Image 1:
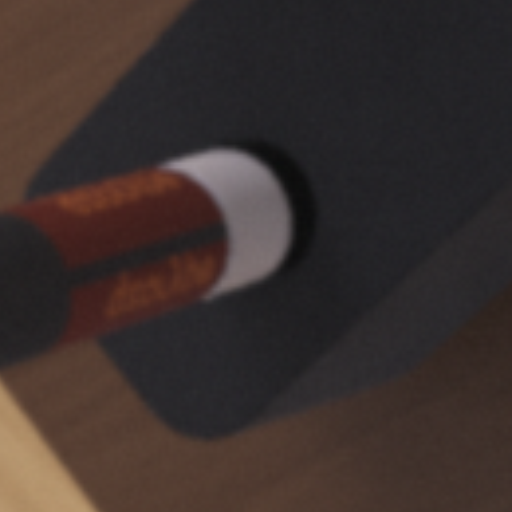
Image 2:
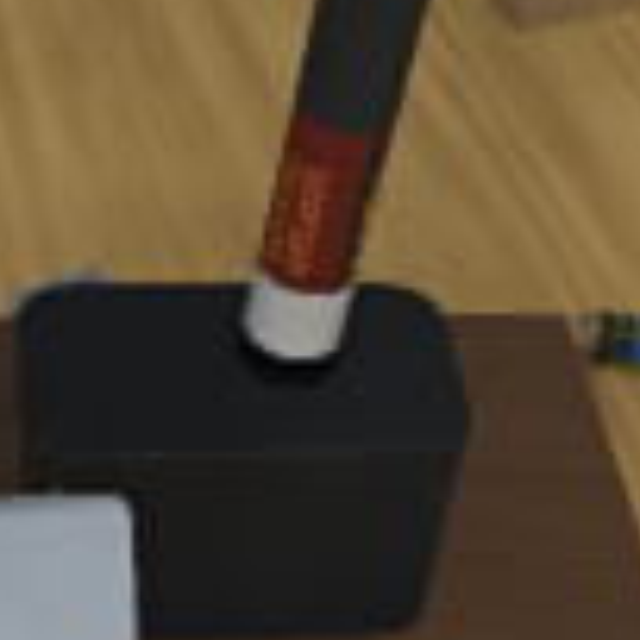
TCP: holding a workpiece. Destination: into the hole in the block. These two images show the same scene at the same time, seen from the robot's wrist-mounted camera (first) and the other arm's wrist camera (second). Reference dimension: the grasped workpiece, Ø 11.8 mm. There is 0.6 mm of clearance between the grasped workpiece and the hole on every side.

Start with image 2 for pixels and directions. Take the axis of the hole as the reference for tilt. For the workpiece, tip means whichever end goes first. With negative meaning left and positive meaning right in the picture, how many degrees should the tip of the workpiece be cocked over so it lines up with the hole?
5°

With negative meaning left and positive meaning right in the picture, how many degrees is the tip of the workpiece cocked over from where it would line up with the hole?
-5°

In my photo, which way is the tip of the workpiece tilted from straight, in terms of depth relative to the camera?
Toward the camera

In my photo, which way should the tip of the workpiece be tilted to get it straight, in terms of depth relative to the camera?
Away from the camera

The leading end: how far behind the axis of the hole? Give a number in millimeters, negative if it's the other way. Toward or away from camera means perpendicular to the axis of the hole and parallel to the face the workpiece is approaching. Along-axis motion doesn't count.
0.3

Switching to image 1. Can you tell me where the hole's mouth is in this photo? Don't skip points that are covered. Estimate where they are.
(249, 209)

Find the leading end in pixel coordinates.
(235, 214)

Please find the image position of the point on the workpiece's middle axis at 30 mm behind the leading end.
(33, 278)

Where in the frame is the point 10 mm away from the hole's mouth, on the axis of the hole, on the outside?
(192, 221)

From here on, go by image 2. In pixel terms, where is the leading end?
(290, 332)

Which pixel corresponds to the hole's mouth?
(289, 351)

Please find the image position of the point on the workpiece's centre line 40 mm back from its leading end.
(359, 54)

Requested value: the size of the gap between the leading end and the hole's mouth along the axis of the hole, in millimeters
2.9 mm

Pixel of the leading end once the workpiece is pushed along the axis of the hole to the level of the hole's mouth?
(288, 349)

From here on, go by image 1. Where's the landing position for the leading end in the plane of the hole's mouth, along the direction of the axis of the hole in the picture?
(251, 211)

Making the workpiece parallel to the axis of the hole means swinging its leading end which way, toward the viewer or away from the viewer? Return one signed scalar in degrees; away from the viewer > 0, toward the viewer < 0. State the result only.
4

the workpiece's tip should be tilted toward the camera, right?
no
